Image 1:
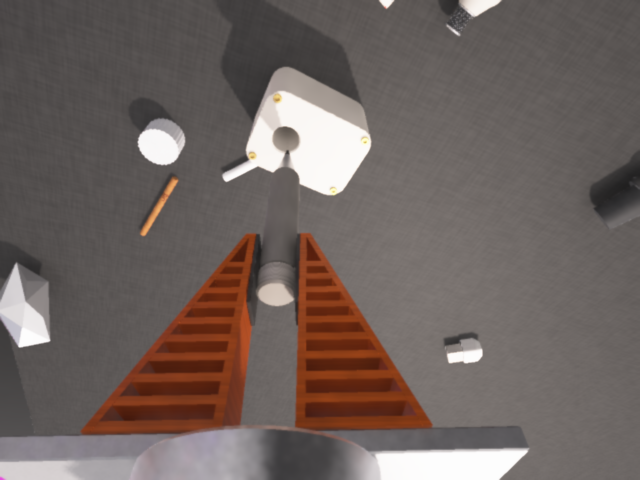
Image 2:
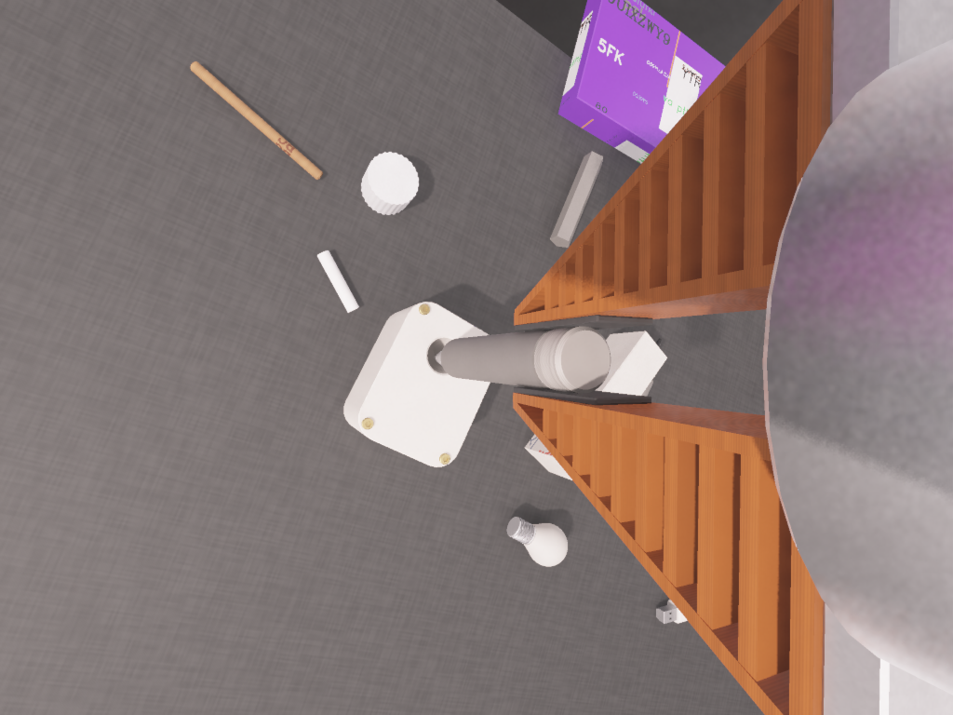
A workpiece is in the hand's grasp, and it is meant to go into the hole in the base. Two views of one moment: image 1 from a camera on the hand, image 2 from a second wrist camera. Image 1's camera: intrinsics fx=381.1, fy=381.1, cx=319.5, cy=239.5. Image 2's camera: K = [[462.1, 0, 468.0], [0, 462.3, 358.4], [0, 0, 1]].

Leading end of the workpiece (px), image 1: (287, 151)
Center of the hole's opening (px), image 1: (285, 139)
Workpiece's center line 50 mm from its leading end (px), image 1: (283, 200)
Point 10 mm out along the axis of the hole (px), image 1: (284, 147)
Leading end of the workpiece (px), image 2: (435, 357)
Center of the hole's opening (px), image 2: (445, 355)
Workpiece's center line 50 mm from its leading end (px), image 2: (479, 358)
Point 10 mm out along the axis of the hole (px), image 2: (453, 355)
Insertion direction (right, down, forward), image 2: [-0.40, 0.01, 0.92]
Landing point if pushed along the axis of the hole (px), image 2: (433, 357)
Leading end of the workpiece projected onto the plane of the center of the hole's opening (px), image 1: (288, 148)
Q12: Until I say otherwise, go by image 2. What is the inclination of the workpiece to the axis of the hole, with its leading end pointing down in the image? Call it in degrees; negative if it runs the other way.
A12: -1.0
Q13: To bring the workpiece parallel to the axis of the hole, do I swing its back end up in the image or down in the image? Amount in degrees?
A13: Up, 1.0°
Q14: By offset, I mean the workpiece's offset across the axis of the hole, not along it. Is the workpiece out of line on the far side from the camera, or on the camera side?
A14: On the camera side, 5.9 mm.
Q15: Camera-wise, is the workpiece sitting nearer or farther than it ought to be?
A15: nearer
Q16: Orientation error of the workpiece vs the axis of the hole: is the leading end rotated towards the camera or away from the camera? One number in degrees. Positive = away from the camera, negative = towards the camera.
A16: 1.2
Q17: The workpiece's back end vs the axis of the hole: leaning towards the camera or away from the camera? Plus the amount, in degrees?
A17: Towards, 1.2°
